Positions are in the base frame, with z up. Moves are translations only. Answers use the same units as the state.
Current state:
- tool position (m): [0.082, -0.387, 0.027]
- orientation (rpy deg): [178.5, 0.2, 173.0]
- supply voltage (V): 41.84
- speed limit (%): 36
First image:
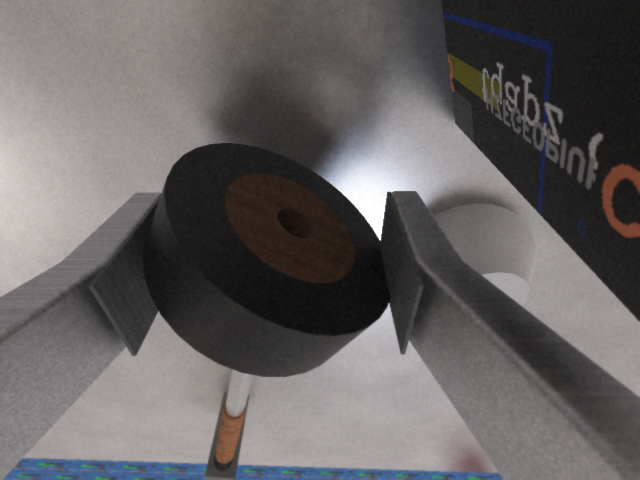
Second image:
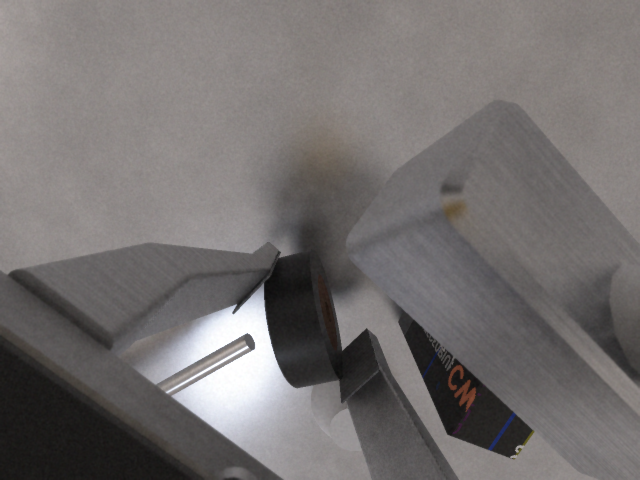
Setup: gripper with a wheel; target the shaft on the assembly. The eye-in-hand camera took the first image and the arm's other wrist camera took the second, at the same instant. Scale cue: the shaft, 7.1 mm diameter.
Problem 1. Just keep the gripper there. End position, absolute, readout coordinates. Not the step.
[0.082, -0.387, 0.027]
